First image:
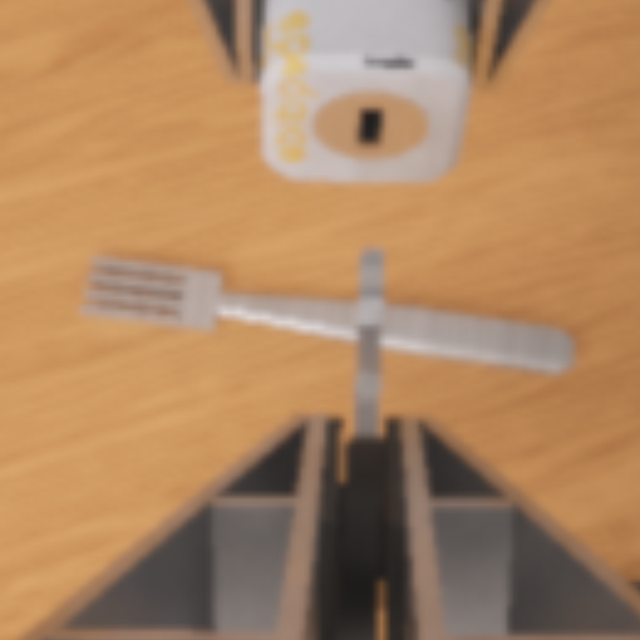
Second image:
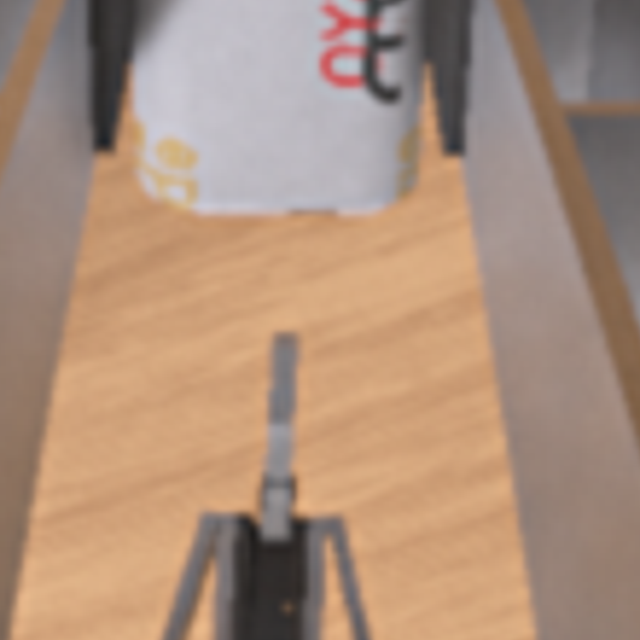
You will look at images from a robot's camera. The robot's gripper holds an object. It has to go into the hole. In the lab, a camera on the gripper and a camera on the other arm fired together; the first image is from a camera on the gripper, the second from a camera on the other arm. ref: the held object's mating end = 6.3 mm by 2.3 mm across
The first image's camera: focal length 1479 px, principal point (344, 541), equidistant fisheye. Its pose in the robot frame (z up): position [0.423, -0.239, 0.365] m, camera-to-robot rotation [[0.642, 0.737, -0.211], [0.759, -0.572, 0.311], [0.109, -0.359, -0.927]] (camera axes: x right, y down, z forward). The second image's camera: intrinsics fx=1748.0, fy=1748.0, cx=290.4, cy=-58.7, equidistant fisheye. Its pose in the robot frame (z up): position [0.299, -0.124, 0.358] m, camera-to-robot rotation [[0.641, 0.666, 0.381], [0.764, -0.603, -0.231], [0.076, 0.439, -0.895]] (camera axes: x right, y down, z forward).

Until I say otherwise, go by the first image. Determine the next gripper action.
Roll the object 2° clockwise, as seen from its tail end. Shift the object 2.9 mm farther from the camera. Then slide it straight in.
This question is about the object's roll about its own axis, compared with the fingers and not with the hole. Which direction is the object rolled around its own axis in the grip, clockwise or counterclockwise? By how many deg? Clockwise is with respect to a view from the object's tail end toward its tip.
Can't tell exactly from this view: somewhere between 4° clockwise and 27° counterclockwise. A closer look or another angle would help.
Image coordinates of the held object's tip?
(373, 254)
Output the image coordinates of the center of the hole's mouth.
(370, 126)
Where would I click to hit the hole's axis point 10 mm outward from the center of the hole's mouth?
(370, 205)
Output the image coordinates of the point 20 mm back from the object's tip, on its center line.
(366, 442)
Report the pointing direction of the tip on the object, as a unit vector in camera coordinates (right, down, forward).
[0.04, -0.94, 0.35]
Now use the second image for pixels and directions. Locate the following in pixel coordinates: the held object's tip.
(285, 339)
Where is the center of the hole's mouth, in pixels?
(286, 144)
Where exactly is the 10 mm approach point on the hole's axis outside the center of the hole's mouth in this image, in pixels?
(285, 246)
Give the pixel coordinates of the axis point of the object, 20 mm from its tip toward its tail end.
(276, 507)
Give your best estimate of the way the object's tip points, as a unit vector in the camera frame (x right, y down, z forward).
[0.04, -0.89, -0.45]
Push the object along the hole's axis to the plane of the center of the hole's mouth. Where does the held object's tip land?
(288, 165)
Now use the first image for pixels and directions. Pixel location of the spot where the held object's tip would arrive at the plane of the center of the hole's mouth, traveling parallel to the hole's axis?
(373, 109)
